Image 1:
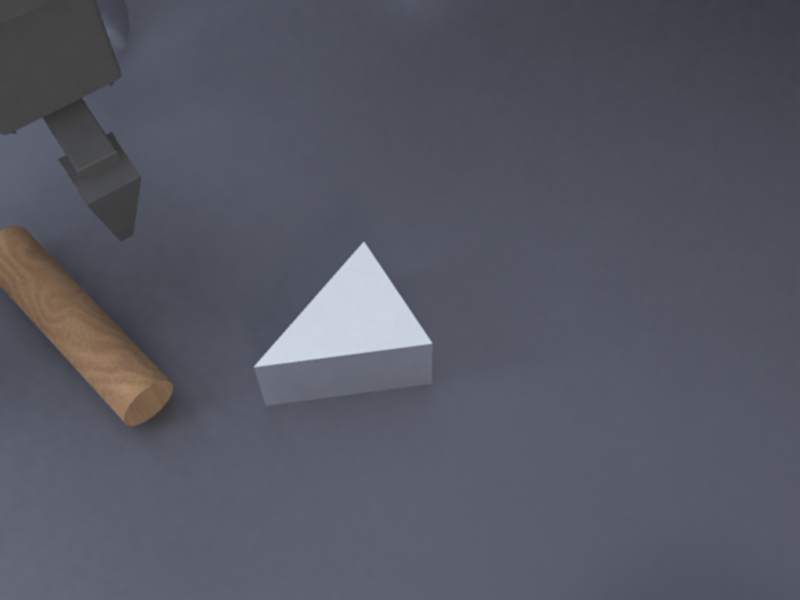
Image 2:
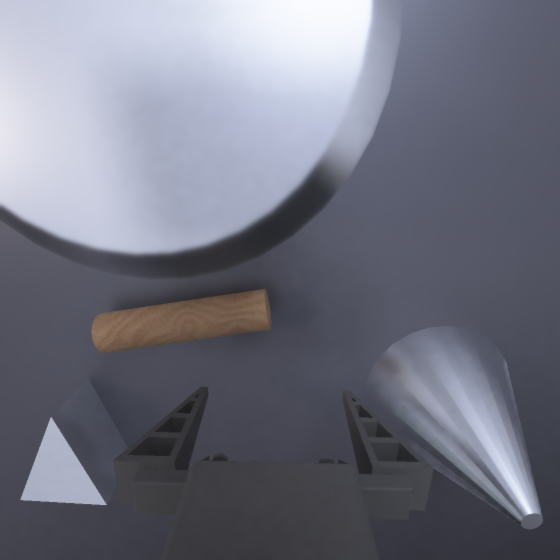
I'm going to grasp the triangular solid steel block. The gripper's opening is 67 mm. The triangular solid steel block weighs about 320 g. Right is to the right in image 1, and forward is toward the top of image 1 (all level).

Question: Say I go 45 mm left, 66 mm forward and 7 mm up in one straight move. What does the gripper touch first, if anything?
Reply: The steel cone
